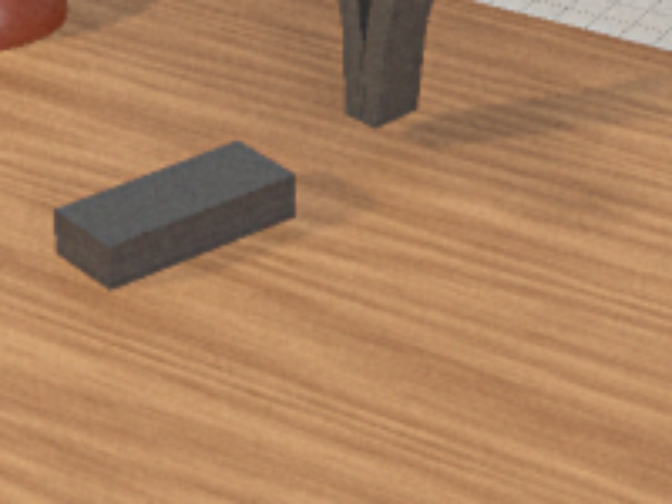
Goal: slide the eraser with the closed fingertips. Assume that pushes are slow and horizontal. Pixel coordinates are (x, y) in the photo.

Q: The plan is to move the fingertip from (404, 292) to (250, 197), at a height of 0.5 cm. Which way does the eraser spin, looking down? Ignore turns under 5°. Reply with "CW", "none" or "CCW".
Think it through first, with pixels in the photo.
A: In the photo, it goes mostly left.
The center of mass is at (176, 213).
The push's line passes above the center of mass.
Pushing left, above the center of mass, turns it counterclockwise.
Answer: CCW
